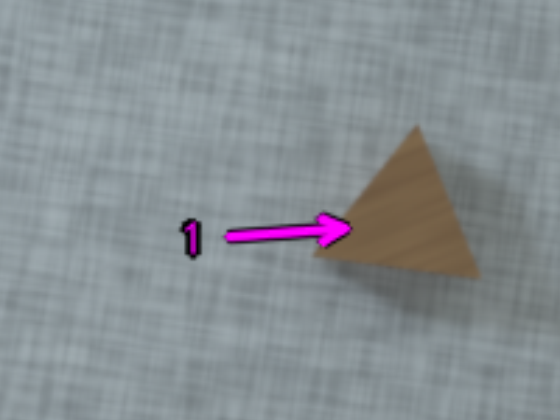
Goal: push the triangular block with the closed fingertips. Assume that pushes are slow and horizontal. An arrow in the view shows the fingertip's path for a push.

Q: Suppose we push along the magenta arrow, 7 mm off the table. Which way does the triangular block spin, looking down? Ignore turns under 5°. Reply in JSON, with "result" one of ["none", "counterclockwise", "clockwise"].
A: {"result": "counterclockwise"}
